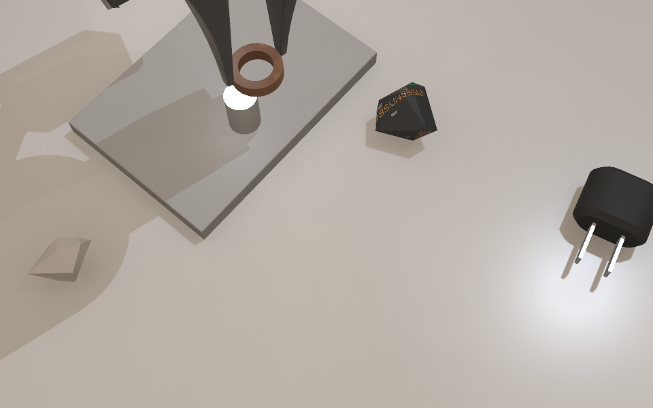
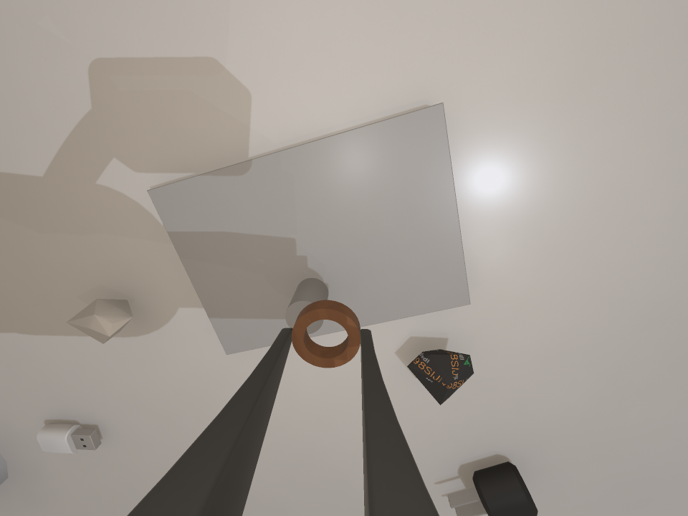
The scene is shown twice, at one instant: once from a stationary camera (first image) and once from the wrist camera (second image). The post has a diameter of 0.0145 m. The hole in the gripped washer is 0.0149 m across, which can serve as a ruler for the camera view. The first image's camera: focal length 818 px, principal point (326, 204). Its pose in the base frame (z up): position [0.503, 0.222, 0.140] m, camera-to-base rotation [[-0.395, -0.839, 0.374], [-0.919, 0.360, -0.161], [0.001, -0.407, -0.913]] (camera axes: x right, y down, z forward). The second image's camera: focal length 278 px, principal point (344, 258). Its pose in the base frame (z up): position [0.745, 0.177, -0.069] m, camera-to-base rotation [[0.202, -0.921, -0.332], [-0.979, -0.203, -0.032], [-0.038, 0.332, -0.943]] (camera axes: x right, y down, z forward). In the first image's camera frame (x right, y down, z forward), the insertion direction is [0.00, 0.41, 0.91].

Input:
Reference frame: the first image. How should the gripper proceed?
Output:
Move the gripped washer 8.4 mm left and 4.5 mm towards the camera. Then push it straight on.
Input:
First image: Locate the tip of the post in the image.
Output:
(240, 95)
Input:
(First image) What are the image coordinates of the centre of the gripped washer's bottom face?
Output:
(257, 74)
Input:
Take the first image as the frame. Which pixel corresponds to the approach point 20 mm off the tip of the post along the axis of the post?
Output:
(235, 69)
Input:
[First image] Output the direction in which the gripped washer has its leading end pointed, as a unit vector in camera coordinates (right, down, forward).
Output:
[0.01, 0.41, 0.91]
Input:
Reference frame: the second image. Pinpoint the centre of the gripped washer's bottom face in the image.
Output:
(327, 328)
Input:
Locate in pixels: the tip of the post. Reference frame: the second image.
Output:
(304, 318)
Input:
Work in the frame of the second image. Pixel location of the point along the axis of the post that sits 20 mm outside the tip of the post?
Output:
(293, 352)
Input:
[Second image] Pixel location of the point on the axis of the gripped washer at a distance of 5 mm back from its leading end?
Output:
(326, 337)
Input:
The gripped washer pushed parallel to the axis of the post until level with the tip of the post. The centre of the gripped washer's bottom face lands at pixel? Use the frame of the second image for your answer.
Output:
(329, 317)
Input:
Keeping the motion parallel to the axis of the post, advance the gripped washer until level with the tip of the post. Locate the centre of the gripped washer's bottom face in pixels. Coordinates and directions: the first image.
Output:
(258, 83)
